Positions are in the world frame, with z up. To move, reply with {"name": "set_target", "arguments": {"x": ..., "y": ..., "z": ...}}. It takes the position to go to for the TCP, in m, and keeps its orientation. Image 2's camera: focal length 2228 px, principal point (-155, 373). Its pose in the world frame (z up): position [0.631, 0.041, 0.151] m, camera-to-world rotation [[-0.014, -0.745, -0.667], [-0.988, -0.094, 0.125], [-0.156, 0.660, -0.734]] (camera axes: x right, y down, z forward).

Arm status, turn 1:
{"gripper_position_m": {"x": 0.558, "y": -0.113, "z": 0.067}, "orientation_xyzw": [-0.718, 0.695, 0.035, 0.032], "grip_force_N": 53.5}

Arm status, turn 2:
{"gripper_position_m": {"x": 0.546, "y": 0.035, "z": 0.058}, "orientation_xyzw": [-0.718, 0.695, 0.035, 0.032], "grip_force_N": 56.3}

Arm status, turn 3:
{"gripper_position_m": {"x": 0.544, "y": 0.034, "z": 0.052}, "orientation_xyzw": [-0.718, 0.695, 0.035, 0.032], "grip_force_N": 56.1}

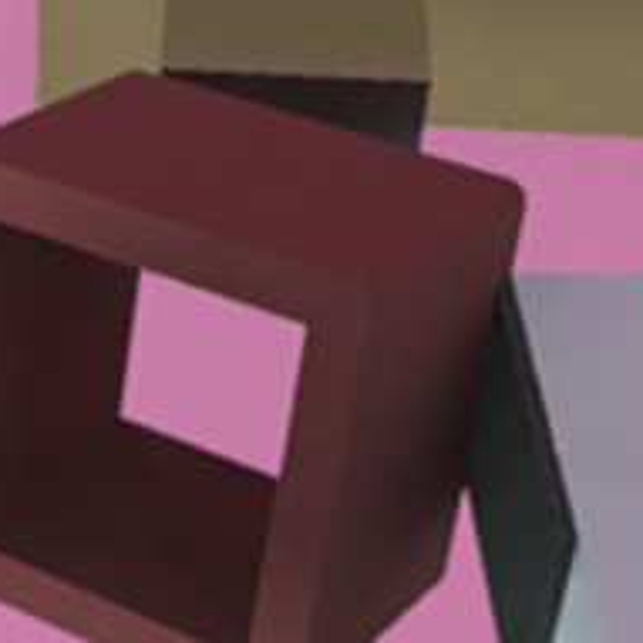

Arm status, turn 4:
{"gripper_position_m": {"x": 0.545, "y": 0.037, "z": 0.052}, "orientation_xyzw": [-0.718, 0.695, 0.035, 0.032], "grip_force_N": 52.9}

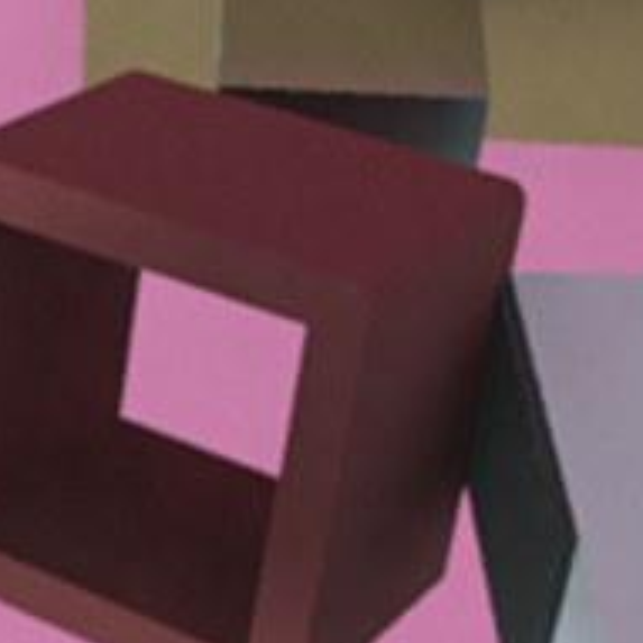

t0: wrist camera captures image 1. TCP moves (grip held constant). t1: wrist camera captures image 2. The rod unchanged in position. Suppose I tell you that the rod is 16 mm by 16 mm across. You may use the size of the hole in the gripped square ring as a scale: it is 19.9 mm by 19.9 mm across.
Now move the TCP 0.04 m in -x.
{"name": "set_target", "arguments": {"x": 0.505, "y": 0.037, "z": 0.052}}
